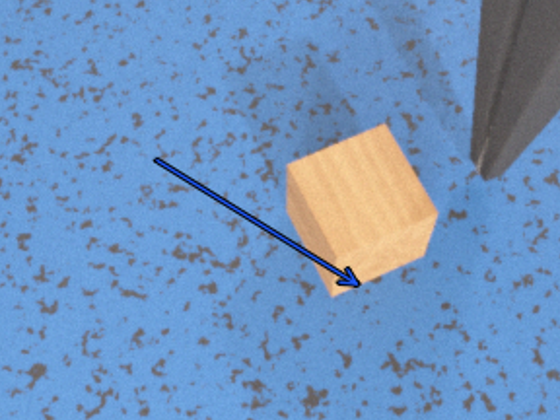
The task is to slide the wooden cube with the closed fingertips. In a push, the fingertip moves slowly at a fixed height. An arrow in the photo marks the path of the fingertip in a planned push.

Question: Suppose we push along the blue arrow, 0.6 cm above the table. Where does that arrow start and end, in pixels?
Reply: From (156, 160) to (356, 283)

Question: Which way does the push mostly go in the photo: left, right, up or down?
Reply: right

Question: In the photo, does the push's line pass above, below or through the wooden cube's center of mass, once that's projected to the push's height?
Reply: Below it

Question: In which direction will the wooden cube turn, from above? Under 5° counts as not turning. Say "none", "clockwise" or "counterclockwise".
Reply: counterclockwise
